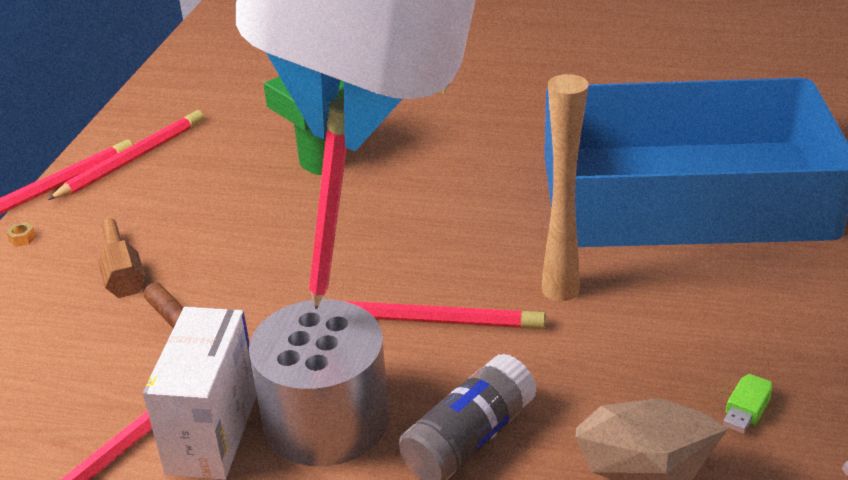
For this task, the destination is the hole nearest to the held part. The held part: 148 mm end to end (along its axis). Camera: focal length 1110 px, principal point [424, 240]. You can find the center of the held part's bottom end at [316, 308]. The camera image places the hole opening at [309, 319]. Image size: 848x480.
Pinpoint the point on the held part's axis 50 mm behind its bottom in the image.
[323, 248]

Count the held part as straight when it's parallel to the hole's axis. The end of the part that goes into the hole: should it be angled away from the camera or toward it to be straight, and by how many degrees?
Toward the camera, 13°

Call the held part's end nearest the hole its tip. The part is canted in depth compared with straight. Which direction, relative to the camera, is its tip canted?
Away from the camera

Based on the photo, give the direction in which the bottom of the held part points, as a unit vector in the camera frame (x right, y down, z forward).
[-0.15, 0.66, 0.73]

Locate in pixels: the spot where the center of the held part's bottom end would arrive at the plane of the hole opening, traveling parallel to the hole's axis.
[317, 318]

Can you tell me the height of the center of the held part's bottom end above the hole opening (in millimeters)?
6.9 mm

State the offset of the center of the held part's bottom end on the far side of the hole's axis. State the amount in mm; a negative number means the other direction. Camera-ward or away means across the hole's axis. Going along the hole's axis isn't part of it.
0.1

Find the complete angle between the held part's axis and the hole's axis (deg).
16°
